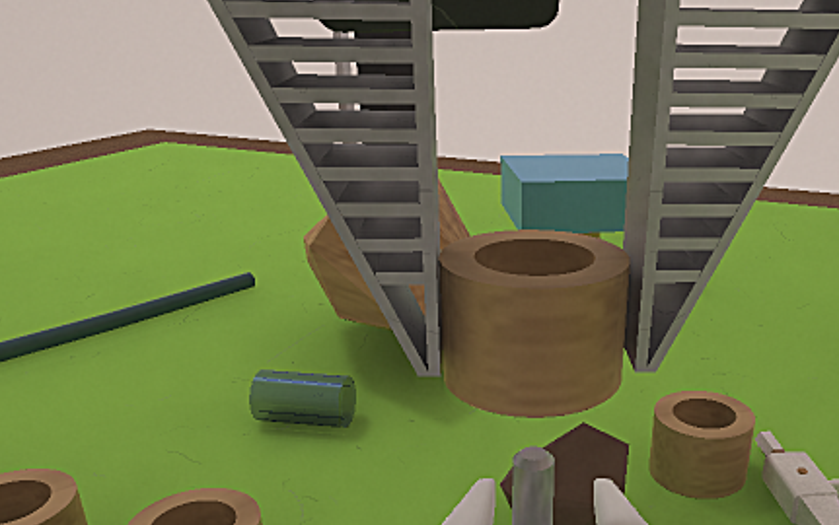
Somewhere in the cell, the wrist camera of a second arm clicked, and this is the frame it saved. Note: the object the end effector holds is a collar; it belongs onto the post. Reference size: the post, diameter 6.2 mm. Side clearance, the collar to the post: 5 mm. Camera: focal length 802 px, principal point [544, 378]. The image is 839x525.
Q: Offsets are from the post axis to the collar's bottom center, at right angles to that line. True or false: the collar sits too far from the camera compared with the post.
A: True
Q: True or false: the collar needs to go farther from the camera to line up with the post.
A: False
